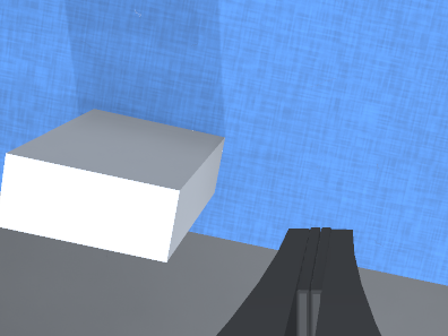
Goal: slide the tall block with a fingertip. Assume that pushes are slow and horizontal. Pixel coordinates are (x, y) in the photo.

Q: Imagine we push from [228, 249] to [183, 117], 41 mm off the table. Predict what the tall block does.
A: It slides, and turns counterclockwise by about 50° (seen from above).
